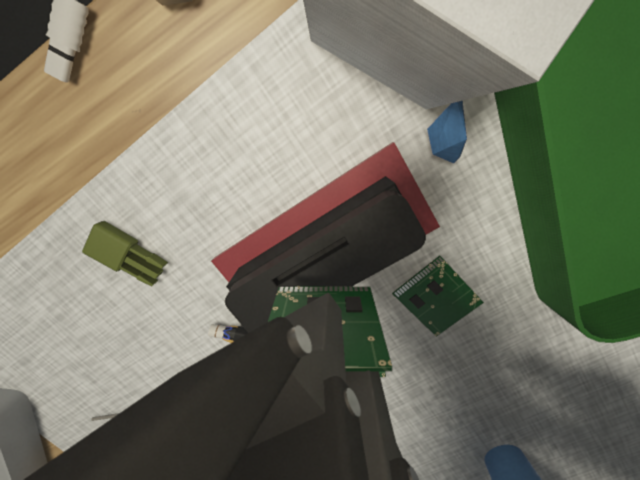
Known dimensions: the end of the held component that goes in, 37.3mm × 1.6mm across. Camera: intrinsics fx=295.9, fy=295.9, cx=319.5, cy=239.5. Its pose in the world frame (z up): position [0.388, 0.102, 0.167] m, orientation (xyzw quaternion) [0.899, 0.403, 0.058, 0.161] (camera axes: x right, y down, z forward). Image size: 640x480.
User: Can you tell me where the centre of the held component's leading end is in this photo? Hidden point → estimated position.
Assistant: (324, 288)

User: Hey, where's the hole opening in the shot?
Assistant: (309, 262)

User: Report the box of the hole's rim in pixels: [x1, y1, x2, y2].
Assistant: [272, 237, 348, 286]

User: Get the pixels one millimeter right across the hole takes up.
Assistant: 2.2

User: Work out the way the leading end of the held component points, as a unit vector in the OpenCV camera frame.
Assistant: [0.03, -0.34, 0.94]

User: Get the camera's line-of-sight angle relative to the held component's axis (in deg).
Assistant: 29

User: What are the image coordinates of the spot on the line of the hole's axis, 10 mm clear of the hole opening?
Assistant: (308, 272)

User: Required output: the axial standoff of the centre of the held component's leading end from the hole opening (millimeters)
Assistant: 16

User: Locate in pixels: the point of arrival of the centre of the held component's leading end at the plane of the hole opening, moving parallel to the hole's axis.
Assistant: (324, 270)

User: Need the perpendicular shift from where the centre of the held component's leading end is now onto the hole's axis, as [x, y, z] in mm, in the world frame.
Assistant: [-7.6, -2.7, 0.0]

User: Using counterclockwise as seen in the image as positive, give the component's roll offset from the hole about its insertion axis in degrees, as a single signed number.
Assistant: -32

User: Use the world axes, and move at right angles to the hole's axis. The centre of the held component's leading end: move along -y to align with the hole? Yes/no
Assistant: yes

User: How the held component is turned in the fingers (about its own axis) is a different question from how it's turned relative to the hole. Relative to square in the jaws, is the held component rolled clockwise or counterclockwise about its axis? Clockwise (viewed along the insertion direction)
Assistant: clockwise

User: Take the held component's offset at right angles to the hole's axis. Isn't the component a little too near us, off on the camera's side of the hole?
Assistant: No

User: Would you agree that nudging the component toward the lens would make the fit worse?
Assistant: No

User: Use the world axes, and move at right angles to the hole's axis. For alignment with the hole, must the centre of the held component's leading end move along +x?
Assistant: no

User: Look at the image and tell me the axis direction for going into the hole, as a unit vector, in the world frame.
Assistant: [0.00, 0.00, -1.00]
